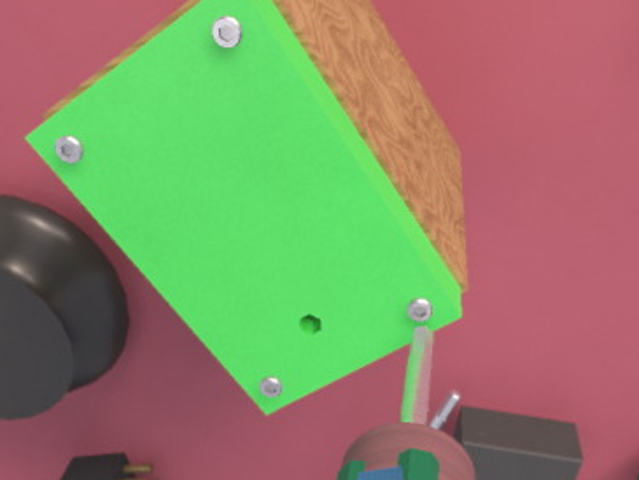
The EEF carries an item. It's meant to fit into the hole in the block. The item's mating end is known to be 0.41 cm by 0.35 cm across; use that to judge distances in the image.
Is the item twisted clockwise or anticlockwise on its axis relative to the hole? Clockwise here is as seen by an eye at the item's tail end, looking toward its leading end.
clockwise
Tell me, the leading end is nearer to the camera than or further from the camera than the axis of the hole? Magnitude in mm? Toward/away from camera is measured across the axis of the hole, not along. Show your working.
Leading end at (422, 334), hole at (310, 324)
Gap along the axis ≈ 2.4 mm
Pushed straight in, it lands at (422, 327)
Its miss has a component of 12.8 px nearer to the camera
Scale that way ≈ 4.57 px/mm
Offset = 12.8 / 4.57 = 2.8 mm
=> nearer, 2.8 mm
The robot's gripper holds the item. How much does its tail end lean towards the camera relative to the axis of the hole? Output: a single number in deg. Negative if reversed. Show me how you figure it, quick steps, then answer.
Leading end at (422, 334)
30 mm back along its center line: (412, 428)
If it were straight, that would be at (419, 438)
The difference has a component of 8.6 px nearer to the camera
At about 5.15 px/mm, that's 8.6 / 5.15 = 1.7 mm
Its tail end leans asin(1.7 / 30) = 3° that way, so its leading end points further from the camera
=> +3
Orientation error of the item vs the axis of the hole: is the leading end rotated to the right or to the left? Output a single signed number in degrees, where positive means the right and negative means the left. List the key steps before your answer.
Leading end at (422, 334)
30 mm back along its center line: (412, 428)
If it were straight, that would be at (419, 438)
The difference has a component of 8.4 px to the left
At about 6.57 px/mm, that's 8.4 / 6.57 = 1.3 mm
Its tail end leans asin(1.3 / 30) = 2° that way, so its leading end points to the right
=> +2
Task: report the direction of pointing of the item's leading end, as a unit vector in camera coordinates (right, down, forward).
[0.12, -0.51, 0.85]
